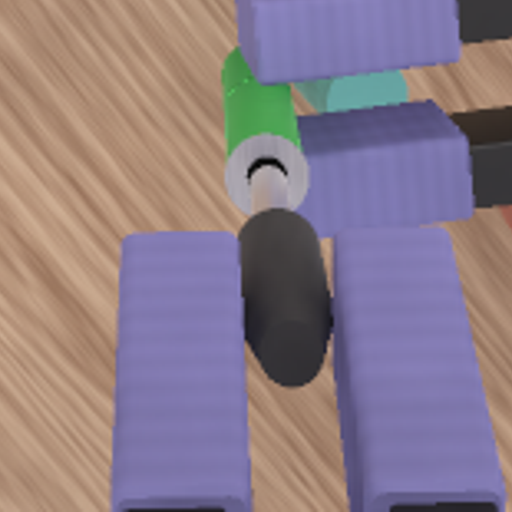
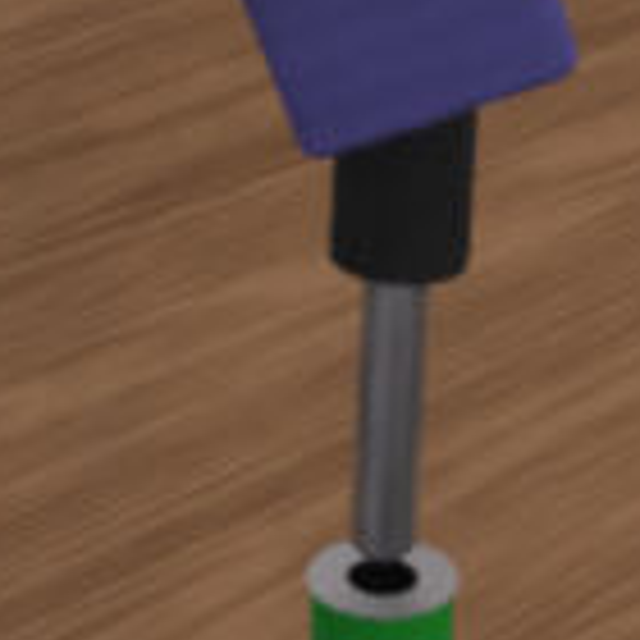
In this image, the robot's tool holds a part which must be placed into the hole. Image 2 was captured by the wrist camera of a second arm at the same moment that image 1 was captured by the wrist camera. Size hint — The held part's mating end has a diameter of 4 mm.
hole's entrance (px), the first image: (267, 176)
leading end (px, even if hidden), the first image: (268, 183)
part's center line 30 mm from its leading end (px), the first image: (285, 308)
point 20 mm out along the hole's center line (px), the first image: (277, 261)
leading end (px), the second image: (382, 549)
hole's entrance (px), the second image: (382, 577)
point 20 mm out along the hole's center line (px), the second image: (385, 253)
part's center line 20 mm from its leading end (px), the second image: (400, 224)
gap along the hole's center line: 1.8 mm
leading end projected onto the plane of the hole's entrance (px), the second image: (382, 577)
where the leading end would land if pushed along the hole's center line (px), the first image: (267, 176)

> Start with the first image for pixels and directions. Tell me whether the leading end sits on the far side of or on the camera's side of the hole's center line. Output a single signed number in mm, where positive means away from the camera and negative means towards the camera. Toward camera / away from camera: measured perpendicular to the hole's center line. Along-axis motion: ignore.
0.0

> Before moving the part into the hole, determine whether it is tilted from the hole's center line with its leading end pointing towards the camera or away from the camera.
away

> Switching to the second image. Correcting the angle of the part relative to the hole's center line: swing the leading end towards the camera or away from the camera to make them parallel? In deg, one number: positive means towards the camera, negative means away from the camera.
0
